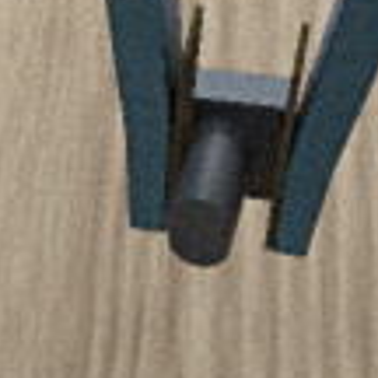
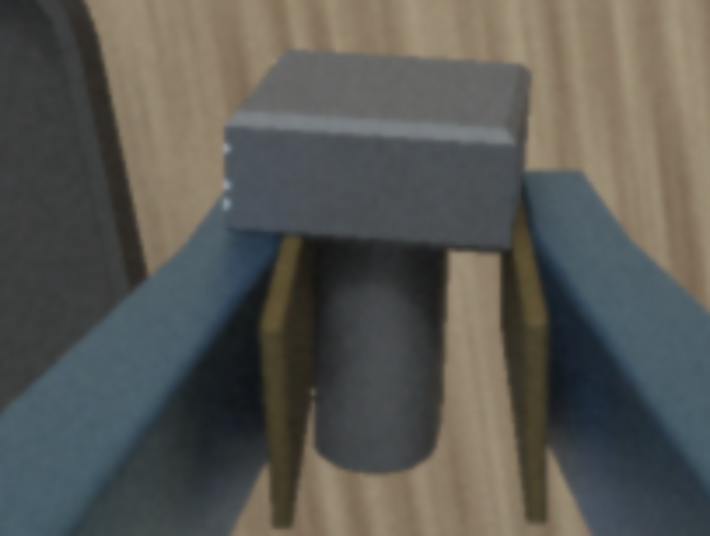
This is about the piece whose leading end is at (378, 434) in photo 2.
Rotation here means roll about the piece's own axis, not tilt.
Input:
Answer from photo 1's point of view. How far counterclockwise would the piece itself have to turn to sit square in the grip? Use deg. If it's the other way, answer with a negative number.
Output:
-7
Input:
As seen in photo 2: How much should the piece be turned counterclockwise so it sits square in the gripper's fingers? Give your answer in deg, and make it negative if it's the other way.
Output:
7
